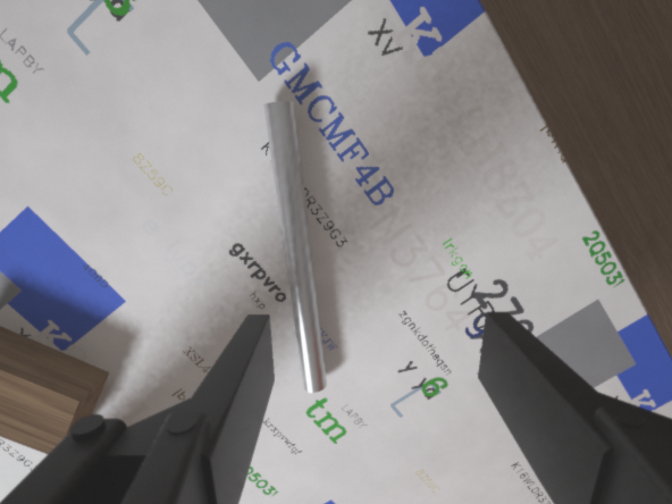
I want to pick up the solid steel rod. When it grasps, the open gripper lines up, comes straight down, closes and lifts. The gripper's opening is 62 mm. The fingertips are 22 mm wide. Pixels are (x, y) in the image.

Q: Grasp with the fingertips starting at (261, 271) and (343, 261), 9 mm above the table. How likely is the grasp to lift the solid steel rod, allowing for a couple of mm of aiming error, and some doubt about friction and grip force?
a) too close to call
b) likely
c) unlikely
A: b
